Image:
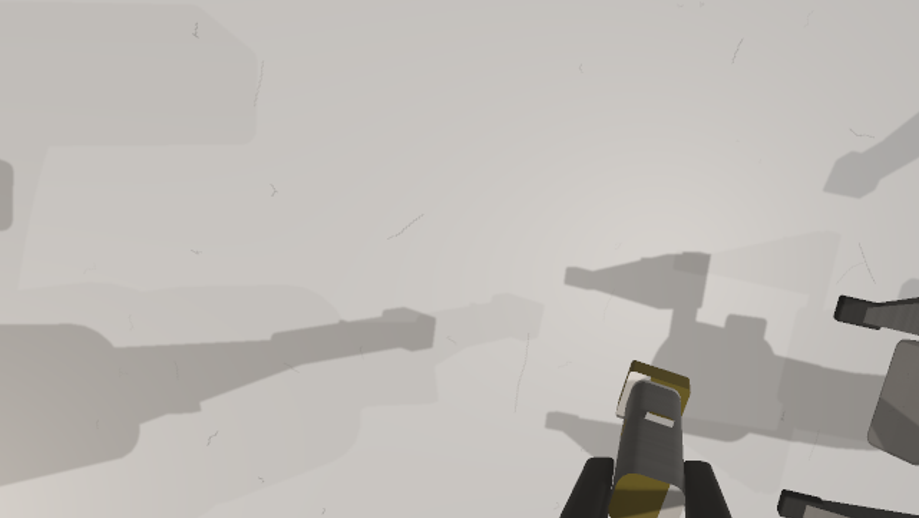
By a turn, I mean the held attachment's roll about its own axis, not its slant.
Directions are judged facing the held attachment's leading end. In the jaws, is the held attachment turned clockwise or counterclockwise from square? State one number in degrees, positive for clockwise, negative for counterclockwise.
-17
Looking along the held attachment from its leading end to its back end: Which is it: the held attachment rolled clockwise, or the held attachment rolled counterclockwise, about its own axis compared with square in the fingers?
Counterclockwise
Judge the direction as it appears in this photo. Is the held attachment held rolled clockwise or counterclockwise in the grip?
Clockwise
